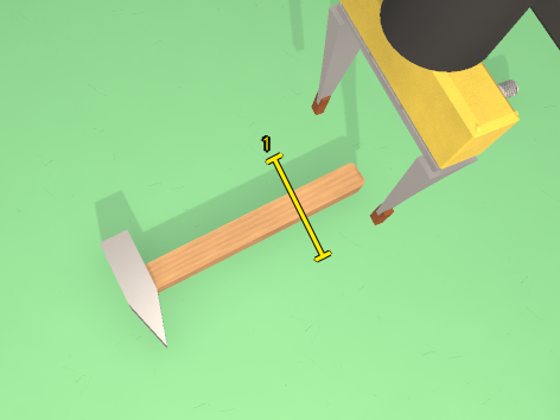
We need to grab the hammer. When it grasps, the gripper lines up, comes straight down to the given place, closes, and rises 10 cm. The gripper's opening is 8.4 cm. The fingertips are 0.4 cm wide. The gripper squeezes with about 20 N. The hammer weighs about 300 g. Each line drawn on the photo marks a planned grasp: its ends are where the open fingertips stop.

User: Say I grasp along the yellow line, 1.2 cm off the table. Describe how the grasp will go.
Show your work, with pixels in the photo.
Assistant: Open fingertips: (274, 158) and (322, 256)
Way in: clear.
The fingers overlap it by 0.4 cm from their tips.
Width at the pads: 2.0 cm
Once gripped, the pads press on it about 5° from head-on.
Weight: about 300 g
Center of mass: (150, 274), 12.2 cm horizontally from the middle of where it's gripped
That's more twist than the pads can resist.
Answer: It swings in the fingers, since they grip too far from its center of mass.
